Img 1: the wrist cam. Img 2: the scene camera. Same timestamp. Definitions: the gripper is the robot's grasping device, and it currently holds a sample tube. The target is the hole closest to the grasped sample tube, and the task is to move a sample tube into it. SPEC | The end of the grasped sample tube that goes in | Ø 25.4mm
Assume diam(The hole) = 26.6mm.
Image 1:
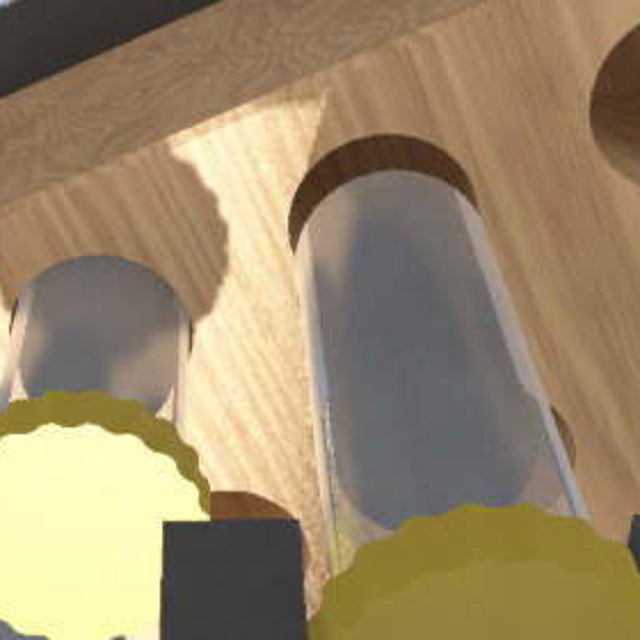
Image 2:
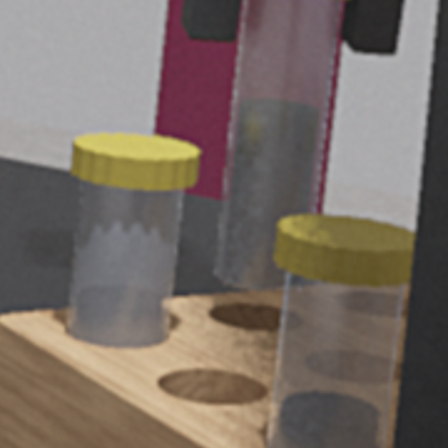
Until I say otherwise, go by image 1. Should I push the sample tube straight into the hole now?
Yes. It's lined up and straight, so push it straight in.
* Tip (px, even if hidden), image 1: (390,256)
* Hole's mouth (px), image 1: (383,223)
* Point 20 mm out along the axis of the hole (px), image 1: (398,289)
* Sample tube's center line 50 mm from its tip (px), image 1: (438,463)
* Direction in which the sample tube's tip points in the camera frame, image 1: [-0.01, -0.50, 0.87]
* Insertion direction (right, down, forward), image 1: [-0.01, -0.50, 0.87]
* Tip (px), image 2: (260,281)
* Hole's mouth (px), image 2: (256,317)
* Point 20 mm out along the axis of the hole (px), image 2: (264,245)
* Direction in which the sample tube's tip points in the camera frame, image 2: [-0.12, 0.99, 0.11]
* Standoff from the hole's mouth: 10.1 mm
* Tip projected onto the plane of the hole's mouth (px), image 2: (256,317)
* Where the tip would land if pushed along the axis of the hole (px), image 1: (383,224)
